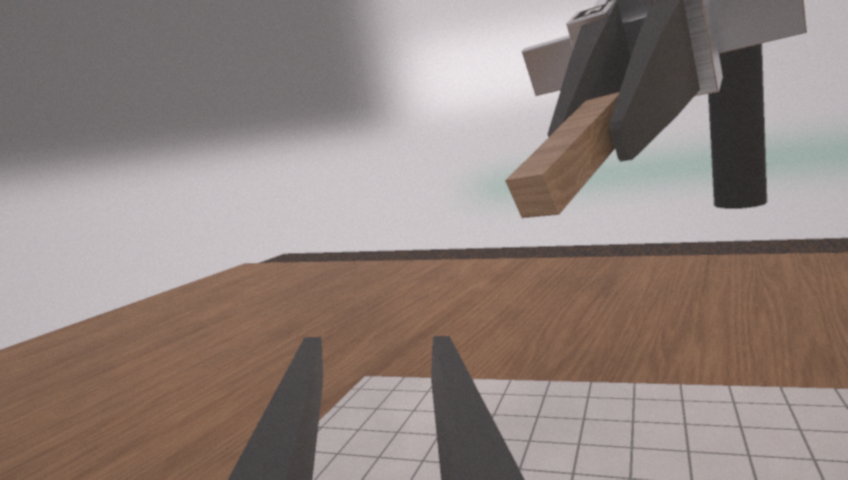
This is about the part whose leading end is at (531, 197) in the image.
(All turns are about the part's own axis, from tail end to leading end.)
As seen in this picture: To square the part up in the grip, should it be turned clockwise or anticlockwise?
clockwise

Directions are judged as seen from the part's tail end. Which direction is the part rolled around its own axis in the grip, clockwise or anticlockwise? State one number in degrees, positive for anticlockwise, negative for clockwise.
-5
